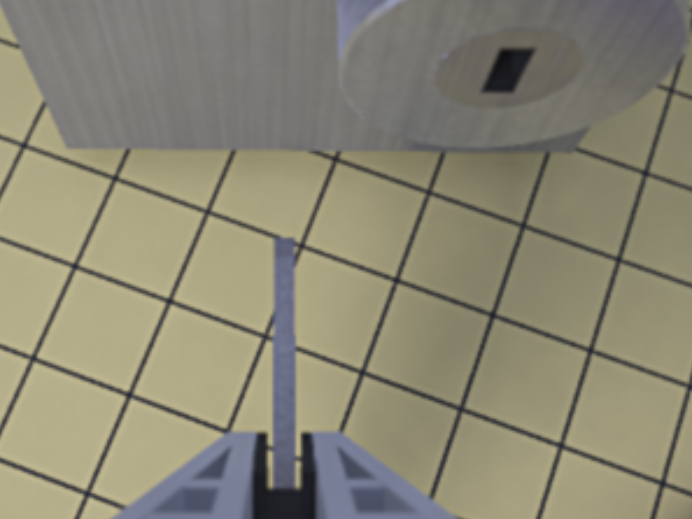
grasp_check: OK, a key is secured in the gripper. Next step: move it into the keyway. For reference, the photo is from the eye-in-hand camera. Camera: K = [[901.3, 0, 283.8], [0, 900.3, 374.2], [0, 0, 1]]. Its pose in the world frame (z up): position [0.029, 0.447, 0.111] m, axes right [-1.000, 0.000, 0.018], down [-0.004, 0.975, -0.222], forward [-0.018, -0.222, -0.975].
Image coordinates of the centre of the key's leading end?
[284, 240]
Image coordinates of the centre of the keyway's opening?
[507, 70]
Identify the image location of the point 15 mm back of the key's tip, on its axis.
[284, 378]
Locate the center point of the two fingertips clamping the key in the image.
[284, 493]
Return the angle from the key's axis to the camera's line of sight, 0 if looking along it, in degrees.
69
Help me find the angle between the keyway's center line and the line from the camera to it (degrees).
59
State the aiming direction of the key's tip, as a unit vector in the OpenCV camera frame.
[0.00, -0.98, 0.22]
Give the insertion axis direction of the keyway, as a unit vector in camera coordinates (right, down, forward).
[0.00, -0.98, 0.22]
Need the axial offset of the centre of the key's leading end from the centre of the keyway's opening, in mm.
7
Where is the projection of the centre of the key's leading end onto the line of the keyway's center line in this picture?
[511, 142]
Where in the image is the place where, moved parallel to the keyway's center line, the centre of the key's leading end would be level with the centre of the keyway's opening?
[284, 183]
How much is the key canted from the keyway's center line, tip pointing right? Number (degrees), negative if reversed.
0
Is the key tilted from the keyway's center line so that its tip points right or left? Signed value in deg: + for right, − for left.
0
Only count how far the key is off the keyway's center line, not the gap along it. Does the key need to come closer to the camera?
Yes.
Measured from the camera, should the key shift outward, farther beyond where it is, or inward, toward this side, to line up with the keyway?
Inward
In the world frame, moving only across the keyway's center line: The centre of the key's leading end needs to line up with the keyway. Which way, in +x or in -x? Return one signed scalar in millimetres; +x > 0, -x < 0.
-18
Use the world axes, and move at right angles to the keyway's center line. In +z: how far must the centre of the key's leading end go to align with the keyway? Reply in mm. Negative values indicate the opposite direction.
22
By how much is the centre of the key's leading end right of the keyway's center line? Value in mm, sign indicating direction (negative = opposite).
-21
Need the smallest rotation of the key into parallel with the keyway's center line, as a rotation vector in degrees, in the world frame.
[0, 0, 0]
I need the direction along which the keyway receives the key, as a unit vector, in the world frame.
[0.00, -1.00, 0.00]
